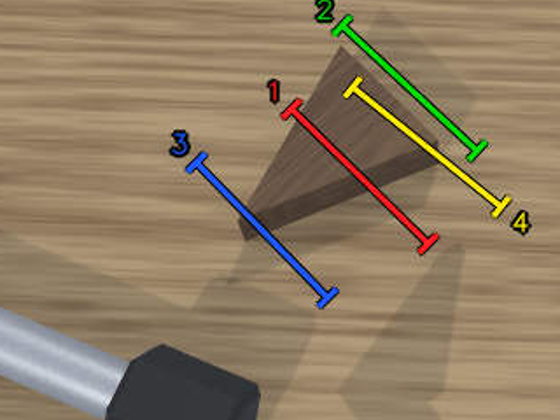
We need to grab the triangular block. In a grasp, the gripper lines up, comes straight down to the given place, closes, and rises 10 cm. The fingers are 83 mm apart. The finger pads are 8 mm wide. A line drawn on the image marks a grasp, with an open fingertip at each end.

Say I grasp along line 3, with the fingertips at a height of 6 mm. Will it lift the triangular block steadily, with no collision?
Yes.
